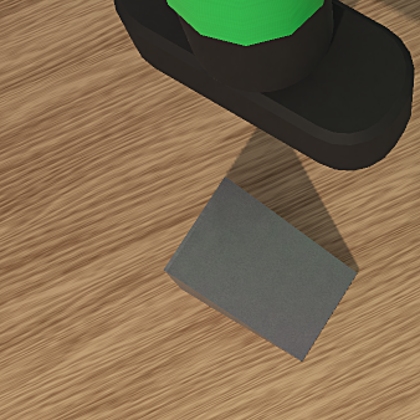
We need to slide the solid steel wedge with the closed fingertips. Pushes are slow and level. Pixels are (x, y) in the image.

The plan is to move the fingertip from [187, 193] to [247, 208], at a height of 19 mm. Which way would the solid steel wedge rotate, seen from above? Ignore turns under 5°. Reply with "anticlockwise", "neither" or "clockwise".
clockwise
